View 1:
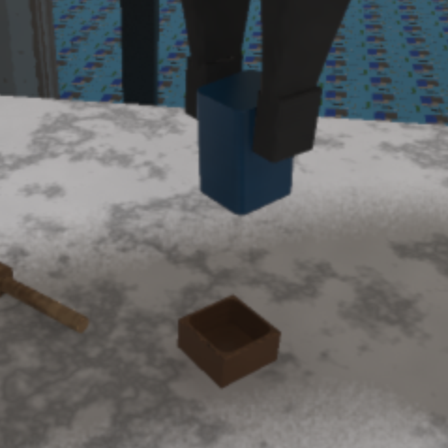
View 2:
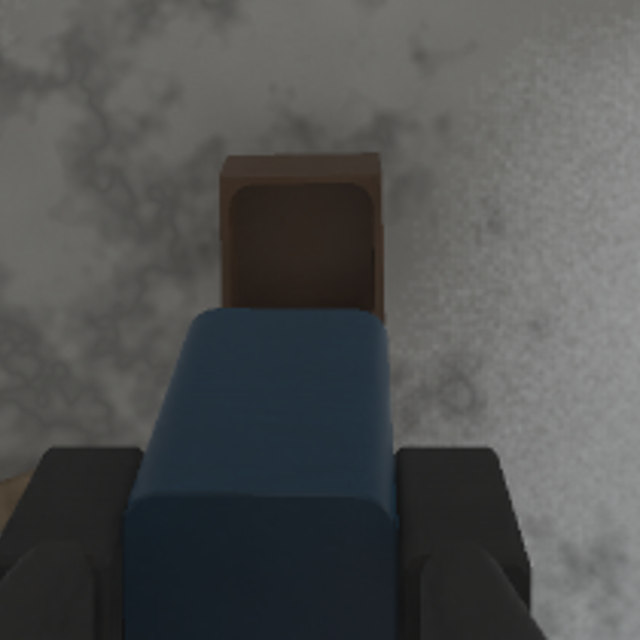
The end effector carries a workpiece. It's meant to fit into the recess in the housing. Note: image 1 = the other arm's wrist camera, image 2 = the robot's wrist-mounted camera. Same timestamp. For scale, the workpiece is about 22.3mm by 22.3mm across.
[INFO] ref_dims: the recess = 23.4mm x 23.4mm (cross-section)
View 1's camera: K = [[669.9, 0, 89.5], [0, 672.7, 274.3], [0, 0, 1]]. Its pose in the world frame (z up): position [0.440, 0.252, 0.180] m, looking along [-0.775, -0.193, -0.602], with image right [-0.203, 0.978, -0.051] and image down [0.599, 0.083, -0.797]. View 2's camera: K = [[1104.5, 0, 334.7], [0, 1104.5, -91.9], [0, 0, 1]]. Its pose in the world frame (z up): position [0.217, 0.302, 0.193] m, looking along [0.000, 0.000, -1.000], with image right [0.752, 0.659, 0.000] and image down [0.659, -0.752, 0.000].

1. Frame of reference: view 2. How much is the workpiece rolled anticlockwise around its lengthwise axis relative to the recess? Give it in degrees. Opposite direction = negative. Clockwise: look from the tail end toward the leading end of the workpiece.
-1.0
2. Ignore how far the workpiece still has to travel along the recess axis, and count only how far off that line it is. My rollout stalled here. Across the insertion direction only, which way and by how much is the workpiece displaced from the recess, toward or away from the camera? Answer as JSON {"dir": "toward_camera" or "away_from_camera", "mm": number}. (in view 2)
{"dir": "toward_camera", "mm": 1.1}
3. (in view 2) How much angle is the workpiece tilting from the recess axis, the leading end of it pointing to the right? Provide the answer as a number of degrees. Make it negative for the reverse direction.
+1.0
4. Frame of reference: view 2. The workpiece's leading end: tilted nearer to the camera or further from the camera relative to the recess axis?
Nearer
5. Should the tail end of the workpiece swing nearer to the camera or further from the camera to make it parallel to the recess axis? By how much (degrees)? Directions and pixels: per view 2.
Nearer, 4.4°
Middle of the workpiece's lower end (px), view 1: [244, 190]
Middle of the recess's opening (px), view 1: [229, 324]
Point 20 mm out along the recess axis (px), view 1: [233, 281]
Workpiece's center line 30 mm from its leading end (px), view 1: [246, 102]
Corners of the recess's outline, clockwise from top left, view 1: [184, 319], [232, 296], [275, 330], [224, 355]
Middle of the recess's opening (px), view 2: [302, 255]
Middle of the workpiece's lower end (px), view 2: [287, 405]
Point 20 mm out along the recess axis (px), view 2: [297, 299]
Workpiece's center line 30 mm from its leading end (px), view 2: [263, 592]
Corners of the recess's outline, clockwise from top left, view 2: [228, 184], [372, 182], [375, 326], [231, 329]
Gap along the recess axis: 56.1 mm
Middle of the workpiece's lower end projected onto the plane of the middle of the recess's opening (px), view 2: [302, 249]
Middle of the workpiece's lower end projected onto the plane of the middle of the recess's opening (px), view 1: [231, 323]
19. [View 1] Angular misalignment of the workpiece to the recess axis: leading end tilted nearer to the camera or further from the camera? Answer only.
Further
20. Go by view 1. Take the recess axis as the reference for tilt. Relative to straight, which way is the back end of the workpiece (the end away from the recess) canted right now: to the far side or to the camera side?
Camera side
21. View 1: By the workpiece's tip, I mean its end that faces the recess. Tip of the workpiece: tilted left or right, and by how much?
Right by 4.1°
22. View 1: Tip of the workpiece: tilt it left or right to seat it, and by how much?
Left by 4.1°
